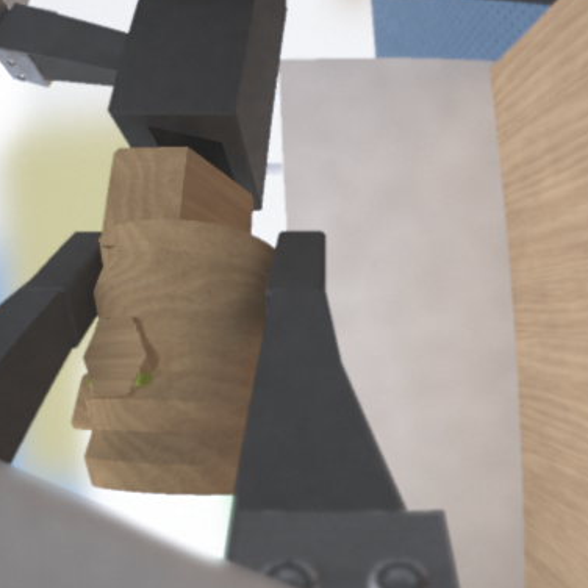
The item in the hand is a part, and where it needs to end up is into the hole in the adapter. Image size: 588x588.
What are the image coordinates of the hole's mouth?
[200, 169]
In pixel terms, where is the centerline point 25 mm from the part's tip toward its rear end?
[186, 309]
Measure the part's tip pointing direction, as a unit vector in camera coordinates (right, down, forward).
[-0.02, -0.97, 0.26]
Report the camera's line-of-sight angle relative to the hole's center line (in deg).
66
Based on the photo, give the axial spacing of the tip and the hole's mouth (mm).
3.0
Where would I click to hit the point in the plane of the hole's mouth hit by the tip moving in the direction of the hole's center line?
[199, 162]
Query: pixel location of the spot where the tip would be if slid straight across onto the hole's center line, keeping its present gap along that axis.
[198, 183]
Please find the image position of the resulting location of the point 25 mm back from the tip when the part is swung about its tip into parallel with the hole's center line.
[180, 309]
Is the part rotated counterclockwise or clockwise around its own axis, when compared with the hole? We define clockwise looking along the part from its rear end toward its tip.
counterclockwise
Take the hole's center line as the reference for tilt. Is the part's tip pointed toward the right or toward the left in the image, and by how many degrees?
Toward the left, 2°
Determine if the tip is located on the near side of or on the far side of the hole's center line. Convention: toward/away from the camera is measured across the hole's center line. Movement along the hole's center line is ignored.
near side
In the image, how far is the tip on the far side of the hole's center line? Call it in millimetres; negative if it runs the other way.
-2.9
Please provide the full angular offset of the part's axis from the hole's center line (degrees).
3
